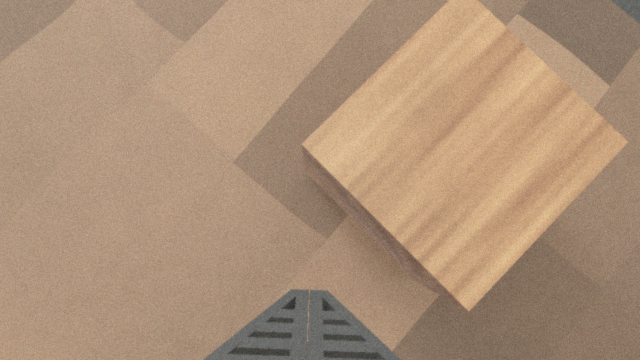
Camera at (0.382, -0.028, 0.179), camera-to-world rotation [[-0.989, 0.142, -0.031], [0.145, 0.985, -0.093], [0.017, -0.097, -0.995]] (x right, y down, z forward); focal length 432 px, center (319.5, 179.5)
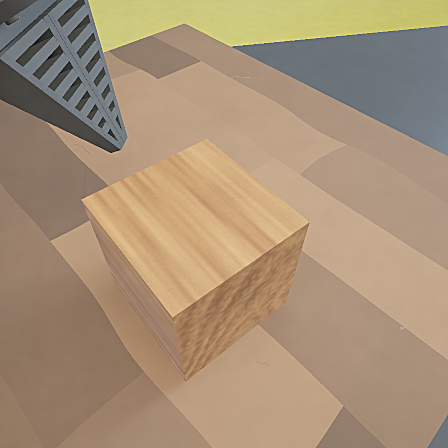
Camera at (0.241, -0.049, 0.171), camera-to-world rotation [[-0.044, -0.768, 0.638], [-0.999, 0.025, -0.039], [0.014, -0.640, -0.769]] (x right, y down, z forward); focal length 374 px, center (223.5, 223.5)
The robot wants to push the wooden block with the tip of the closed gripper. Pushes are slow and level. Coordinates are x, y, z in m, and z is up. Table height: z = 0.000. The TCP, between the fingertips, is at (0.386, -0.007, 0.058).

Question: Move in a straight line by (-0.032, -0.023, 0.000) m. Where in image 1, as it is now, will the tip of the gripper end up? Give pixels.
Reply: (408, 198)

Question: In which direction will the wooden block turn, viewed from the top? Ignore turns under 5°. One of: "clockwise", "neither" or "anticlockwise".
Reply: neither

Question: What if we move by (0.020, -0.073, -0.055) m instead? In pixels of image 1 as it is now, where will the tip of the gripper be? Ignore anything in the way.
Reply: (236, 103)

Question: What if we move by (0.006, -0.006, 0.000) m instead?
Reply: (282, 281)
